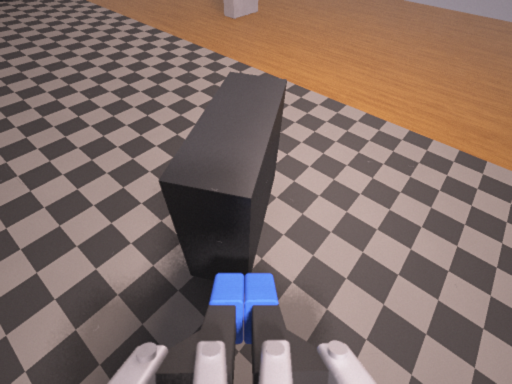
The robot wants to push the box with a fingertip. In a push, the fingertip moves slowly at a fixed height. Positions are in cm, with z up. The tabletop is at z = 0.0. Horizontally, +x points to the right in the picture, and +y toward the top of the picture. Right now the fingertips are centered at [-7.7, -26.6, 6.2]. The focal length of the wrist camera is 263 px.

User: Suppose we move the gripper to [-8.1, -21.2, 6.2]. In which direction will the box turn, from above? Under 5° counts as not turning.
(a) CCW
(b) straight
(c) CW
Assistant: b
